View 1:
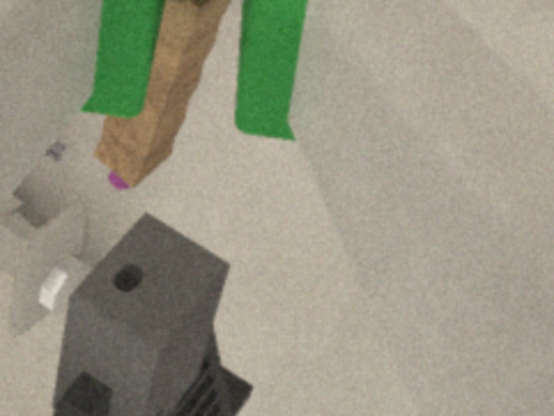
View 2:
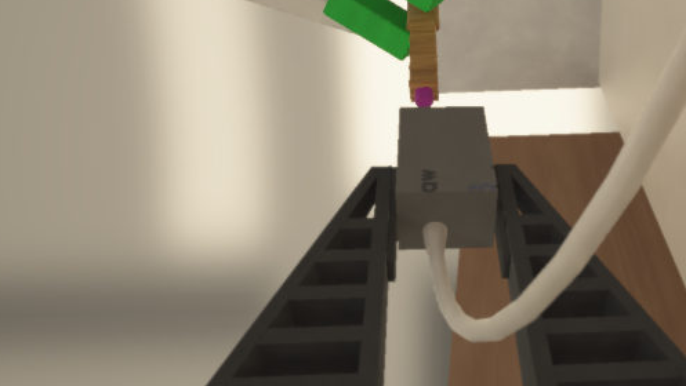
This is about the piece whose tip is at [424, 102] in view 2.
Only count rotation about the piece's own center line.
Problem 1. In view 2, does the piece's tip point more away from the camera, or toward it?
Toward
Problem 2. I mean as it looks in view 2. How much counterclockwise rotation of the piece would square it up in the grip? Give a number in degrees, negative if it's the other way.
-31
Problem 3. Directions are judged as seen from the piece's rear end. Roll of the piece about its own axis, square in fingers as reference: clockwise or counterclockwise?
Clockwise
